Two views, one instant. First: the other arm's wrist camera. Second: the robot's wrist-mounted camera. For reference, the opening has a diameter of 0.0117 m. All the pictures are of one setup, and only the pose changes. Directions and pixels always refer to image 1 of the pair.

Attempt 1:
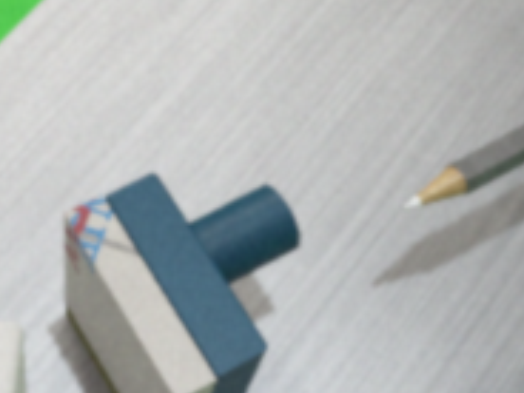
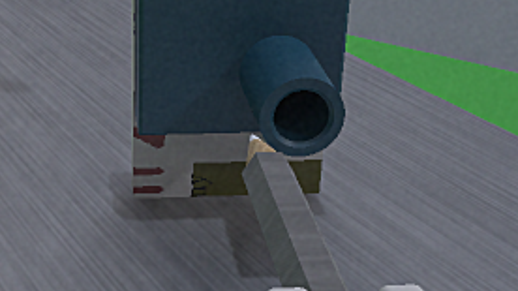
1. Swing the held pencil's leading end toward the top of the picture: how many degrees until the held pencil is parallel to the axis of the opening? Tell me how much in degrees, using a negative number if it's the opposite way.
0
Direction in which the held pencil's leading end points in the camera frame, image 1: [-0.87, 0.43, -0.24]

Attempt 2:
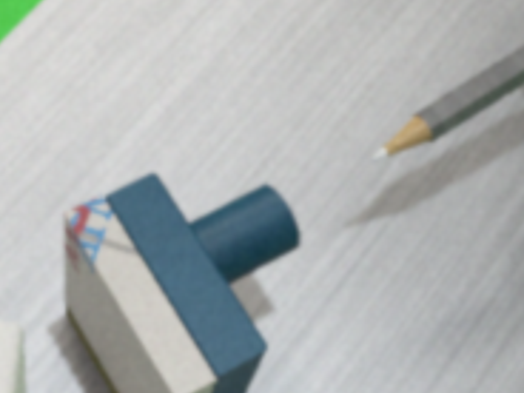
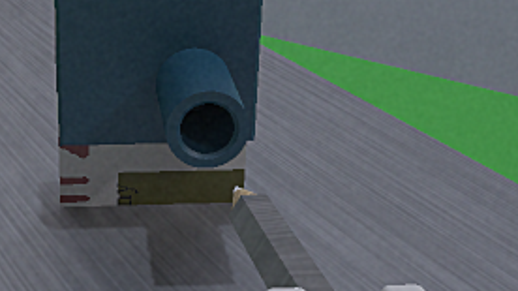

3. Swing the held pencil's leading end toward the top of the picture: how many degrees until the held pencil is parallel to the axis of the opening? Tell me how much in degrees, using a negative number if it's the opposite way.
4
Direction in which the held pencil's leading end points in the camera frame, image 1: [-0.85, 0.52, -0.11]

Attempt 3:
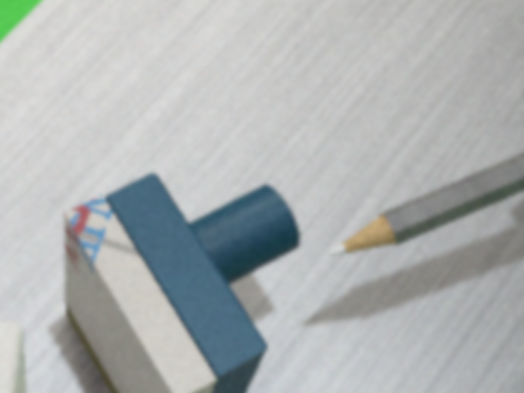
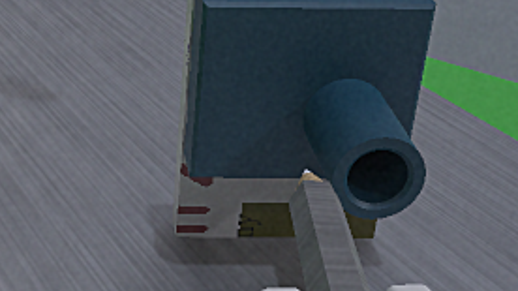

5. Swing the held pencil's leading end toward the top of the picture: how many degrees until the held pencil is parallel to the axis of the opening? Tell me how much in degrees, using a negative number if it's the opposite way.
-5
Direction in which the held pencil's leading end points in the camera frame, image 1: [-0.92, 0.39, -0.05]

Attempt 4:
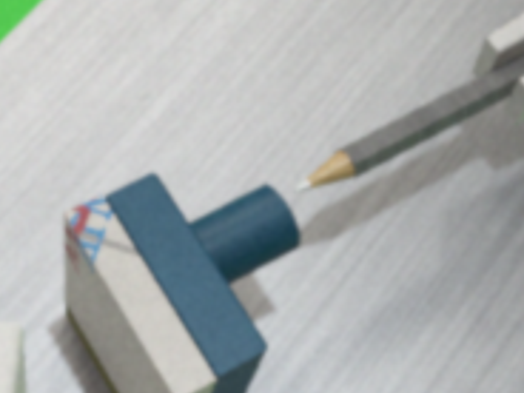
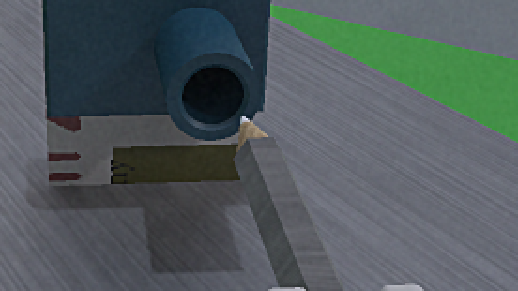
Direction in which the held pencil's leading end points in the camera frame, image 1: [-0.86, 0.43, -0.28]
